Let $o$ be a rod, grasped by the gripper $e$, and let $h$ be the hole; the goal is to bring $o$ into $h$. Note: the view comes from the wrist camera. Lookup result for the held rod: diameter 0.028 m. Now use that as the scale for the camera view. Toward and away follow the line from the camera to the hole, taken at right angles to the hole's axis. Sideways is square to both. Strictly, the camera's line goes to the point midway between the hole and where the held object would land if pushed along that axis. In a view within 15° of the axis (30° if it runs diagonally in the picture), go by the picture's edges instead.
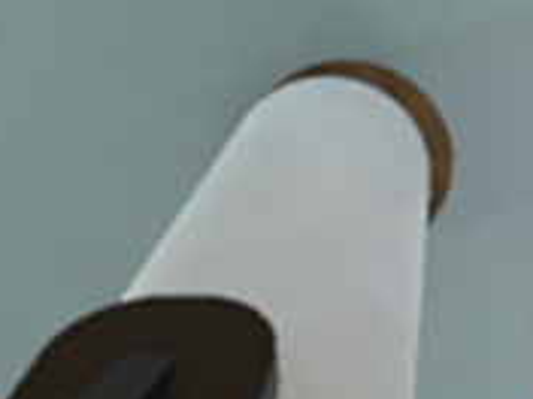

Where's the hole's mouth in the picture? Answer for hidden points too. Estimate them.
(348, 161)
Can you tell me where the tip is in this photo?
(329, 174)
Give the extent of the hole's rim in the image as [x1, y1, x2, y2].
[244, 59, 453, 259]
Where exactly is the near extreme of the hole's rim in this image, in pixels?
(389, 68)
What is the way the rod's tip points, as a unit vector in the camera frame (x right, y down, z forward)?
[-0.05, -0.18, 0.98]
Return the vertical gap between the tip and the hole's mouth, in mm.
5.9 mm
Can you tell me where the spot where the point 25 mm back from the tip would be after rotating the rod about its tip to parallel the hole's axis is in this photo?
(299, 240)
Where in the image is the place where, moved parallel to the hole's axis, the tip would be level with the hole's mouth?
(334, 161)
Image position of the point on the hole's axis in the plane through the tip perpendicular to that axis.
(343, 174)
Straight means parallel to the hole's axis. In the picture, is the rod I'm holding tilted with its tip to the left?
Yes
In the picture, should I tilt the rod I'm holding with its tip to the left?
No
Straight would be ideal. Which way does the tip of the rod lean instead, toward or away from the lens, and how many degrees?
Away from the lens, 3°
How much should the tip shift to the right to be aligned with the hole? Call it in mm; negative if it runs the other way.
1.8
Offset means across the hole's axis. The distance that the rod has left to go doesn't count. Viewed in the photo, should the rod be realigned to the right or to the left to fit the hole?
Right
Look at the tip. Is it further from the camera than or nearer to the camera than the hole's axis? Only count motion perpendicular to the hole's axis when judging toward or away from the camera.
further
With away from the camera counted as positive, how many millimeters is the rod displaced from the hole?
0.9 mm
